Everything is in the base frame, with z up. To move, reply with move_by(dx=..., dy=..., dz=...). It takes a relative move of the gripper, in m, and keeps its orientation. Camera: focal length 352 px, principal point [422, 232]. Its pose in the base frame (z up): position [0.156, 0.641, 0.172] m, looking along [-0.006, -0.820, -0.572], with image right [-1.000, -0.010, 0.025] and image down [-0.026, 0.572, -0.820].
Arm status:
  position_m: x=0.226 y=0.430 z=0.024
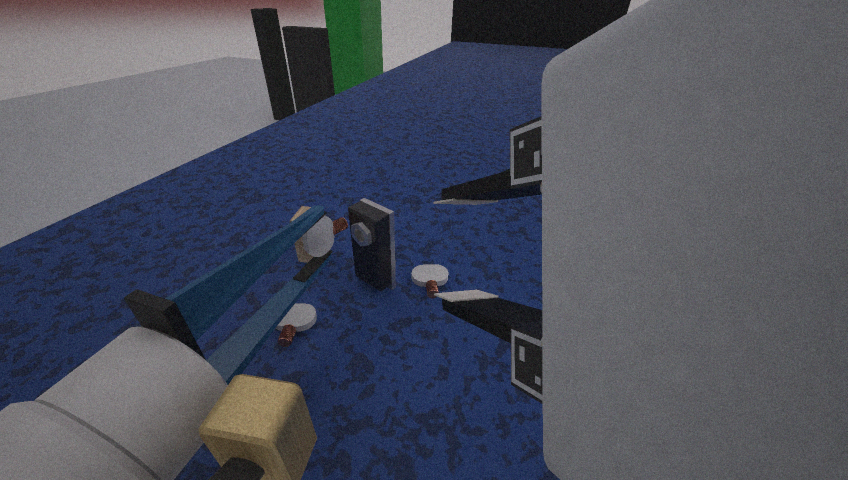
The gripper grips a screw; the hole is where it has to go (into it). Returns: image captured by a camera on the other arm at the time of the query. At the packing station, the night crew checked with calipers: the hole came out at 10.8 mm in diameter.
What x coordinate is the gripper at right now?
0.226
